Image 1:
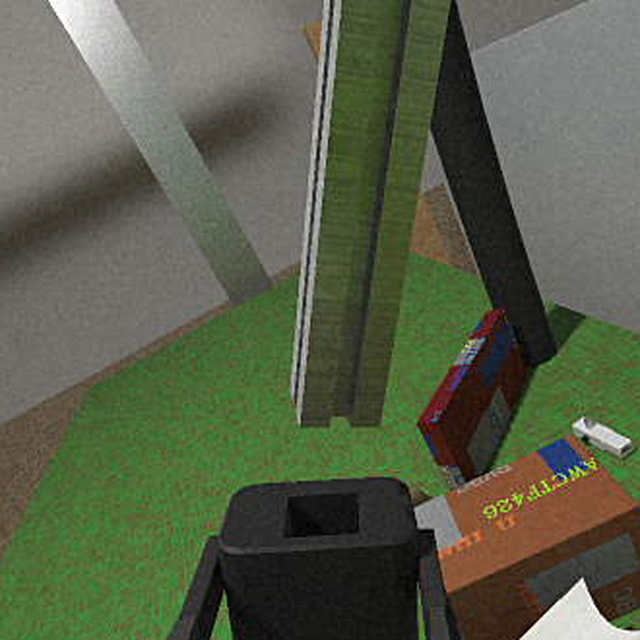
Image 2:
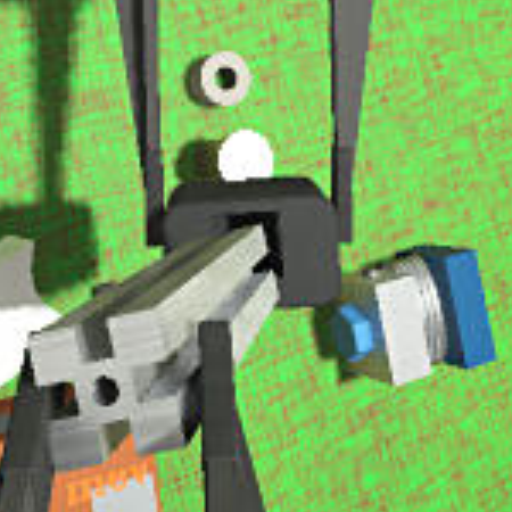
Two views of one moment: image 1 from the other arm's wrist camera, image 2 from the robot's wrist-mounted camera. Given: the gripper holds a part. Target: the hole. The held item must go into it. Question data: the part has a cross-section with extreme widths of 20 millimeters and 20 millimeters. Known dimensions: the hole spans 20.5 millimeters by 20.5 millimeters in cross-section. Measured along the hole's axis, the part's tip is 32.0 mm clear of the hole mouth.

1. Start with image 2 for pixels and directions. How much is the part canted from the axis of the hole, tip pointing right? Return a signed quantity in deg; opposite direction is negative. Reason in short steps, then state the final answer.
Tip at (234, 268)
50 mm back along its center line: (202, 299)
If it were straight, that would be at (240, 317)
The difference has a component of 38.4 px left
At about 4.5 px/mm, that's 38.4 / 4.5 = 8.5 mm
Its rear end leans asin(8.5 / 50) = 10° that way, so its tip points right
Answer: +10
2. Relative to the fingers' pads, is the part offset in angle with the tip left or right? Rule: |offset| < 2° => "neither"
right
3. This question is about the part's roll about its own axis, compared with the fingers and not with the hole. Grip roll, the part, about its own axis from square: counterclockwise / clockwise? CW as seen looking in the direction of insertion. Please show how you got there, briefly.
Across its tip, its midline runs from (225, 232) to (243, 305)
Square in the fingers, that would run from (232, 231) to (236, 306)
So it's rolled about 10° counterclockwise
Answer: counterclockwise
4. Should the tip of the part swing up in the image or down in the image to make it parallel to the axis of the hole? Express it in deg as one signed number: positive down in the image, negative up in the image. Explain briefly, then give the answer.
Tip at (234, 268)
50 mm back along its center line: (202, 299)
If it were straight, that would be at (240, 317)
The difference has a component of 16.6 px up in the image
At about 4.5 px/mm, that's 16.6 / 4.5 = 3.7 mm
Its rear end leans asin(3.7 / 50) = 4° that way, so its tip points down in the image
Answer: -4
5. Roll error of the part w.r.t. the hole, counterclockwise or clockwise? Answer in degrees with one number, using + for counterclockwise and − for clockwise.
+11
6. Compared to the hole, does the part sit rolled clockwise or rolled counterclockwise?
counterclockwise
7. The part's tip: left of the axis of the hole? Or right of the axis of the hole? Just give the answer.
left
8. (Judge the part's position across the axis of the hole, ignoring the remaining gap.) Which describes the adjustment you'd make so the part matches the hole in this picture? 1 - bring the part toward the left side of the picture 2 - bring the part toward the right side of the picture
2
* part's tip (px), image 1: (333, 408)
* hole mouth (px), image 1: (322, 513)
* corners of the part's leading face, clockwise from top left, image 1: (290, 390), (361, 391), (379, 427), (299, 427)
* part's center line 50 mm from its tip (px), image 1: (357, 210)
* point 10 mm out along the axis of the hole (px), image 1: (320, 482)
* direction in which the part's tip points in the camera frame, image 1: [-0.14, 0.89, 0.43]
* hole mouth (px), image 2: (247, 246)
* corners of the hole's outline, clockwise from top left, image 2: (211, 214), (279, 210), (283, 278), (216, 282)
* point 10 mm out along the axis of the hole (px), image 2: (249, 252)
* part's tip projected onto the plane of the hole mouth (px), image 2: (231, 245)
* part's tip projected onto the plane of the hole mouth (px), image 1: (339, 513)
